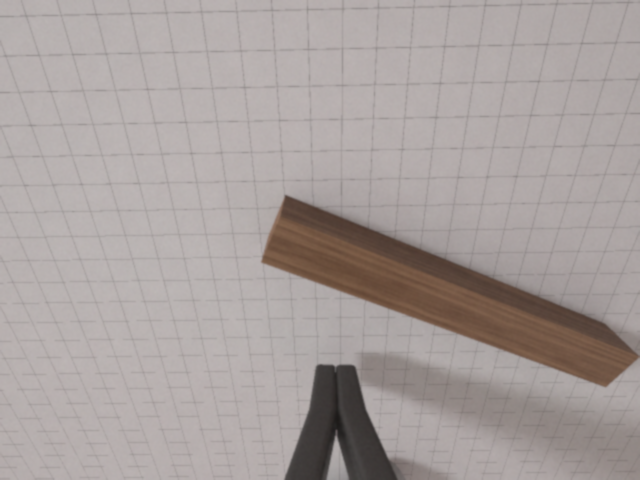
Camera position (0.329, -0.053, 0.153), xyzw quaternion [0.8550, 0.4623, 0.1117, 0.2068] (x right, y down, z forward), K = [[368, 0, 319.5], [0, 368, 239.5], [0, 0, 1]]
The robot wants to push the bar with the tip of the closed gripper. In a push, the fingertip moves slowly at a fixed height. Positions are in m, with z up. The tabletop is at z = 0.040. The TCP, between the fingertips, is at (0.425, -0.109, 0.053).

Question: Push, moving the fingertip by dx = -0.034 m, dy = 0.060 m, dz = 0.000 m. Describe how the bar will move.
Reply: It slides, and turns clockwise by about 30° (seen from above).
